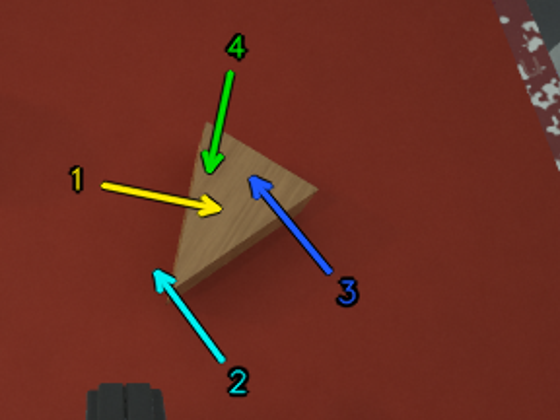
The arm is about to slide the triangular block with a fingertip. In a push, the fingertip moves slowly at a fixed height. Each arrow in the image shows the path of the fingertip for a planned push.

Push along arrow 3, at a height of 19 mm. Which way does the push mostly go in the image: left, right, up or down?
up

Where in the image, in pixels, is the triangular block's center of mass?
(226, 210)

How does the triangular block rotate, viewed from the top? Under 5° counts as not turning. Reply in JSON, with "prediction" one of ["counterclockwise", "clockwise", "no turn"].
{"prediction": "counterclockwise"}
